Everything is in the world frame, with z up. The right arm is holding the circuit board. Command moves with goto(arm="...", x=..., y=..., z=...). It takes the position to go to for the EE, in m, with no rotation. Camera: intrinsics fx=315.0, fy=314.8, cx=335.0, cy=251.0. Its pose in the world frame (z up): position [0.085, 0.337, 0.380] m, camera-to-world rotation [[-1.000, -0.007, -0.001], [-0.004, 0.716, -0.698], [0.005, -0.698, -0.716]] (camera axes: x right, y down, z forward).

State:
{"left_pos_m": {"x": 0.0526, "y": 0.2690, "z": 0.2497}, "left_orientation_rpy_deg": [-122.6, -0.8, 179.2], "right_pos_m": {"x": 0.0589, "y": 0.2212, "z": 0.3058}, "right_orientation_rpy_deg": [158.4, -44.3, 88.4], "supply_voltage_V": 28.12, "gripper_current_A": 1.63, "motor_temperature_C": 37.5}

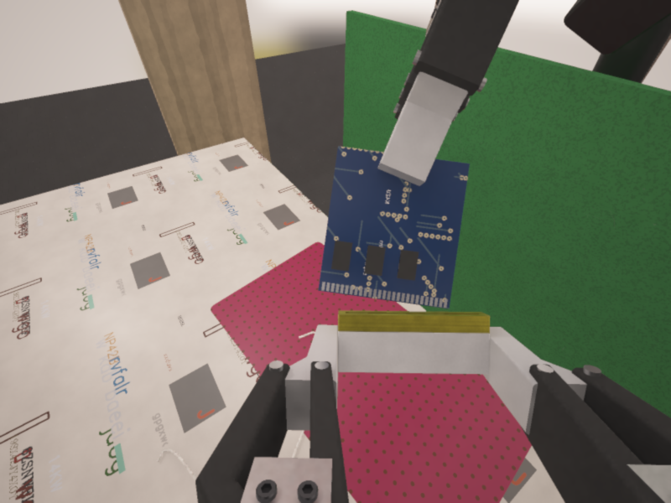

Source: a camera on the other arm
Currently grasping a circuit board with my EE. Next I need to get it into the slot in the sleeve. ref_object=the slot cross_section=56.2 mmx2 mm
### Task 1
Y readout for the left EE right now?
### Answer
0.2690 m
